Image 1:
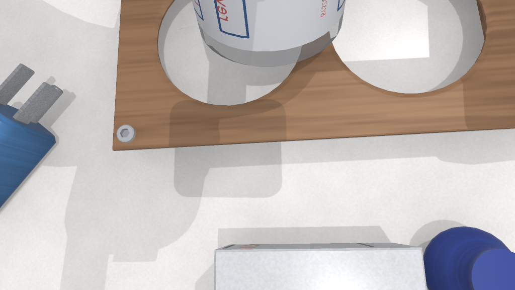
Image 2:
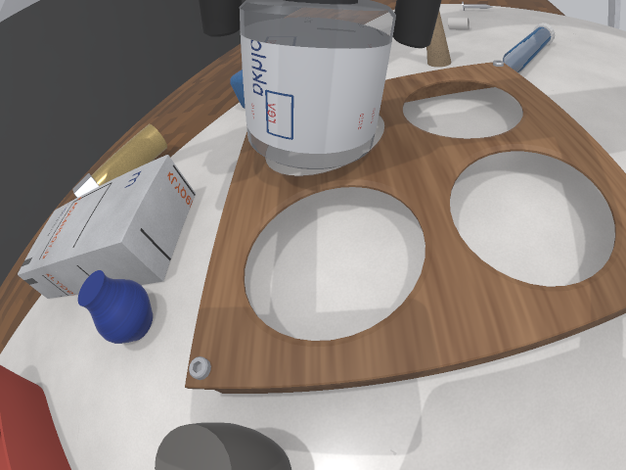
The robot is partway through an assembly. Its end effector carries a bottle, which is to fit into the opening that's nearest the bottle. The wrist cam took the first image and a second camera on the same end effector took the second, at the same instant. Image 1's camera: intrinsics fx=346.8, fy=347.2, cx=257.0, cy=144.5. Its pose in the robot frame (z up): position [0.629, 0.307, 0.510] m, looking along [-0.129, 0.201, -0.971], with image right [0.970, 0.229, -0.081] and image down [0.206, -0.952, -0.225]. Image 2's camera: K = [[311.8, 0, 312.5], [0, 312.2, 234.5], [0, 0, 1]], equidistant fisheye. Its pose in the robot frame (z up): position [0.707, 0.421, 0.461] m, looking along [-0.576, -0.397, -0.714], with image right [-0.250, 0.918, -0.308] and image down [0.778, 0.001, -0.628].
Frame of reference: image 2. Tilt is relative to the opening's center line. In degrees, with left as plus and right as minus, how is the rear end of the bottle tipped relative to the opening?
-20°
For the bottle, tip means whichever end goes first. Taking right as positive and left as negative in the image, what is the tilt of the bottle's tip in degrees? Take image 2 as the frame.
-20°
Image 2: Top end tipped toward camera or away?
toward
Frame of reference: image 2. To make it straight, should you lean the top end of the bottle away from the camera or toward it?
away
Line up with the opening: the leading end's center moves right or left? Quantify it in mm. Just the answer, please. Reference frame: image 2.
4.7 mm right
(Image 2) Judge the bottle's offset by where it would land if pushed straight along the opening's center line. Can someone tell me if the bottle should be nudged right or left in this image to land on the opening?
It should be nudged right.
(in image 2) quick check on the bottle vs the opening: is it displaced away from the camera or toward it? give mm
toward the camera, 15.7 mm
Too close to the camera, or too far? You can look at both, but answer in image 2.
Too close.
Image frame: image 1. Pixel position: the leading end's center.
[270, 21]
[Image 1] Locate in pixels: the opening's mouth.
[228, 34]
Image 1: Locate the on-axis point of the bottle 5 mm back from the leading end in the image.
[269, 8]
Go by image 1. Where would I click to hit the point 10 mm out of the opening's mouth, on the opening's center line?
[223, 19]
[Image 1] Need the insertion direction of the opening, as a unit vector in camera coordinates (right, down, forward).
[0.08, 0.22, 0.97]
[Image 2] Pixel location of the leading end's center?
[310, 134]
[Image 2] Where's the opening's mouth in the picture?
[322, 133]
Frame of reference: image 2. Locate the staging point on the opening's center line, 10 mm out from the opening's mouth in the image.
[315, 114]
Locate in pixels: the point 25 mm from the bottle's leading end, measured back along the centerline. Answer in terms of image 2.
[314, 76]
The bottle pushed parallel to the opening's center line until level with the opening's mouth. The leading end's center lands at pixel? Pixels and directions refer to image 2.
[318, 154]
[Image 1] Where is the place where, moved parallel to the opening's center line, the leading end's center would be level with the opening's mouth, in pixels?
[271, 35]
